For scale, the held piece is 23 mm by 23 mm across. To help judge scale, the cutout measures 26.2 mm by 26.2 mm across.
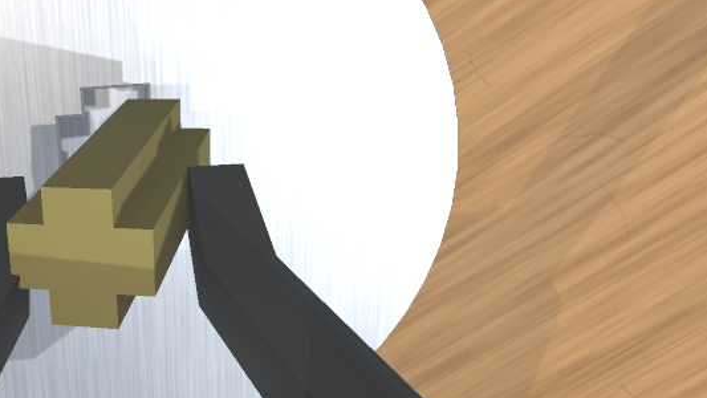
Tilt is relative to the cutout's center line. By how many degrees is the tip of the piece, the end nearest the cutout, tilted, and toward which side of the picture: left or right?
16° to the right
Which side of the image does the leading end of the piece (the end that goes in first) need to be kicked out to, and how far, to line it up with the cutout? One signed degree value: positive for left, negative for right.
16°
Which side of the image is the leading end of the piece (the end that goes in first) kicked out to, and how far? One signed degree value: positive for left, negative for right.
-16°
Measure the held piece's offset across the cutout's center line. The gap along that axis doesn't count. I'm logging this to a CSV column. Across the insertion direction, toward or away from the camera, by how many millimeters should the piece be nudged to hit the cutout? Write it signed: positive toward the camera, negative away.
-1.8
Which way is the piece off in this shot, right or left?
It's off to the right.
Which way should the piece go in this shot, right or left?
It should go left.
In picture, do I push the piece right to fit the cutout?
No
